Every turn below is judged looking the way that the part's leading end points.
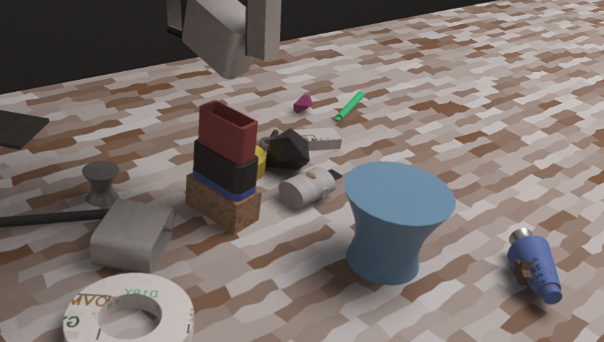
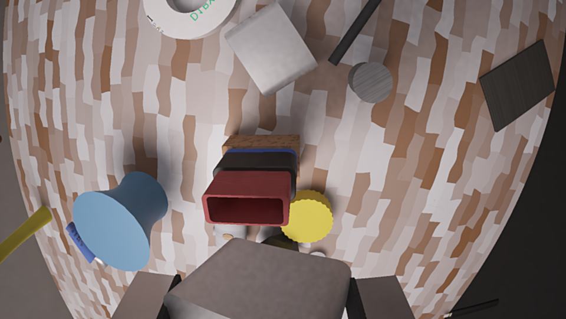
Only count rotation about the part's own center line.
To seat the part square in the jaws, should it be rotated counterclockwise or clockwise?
counterclockwise

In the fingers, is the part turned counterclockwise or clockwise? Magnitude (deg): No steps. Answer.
2° clockwise
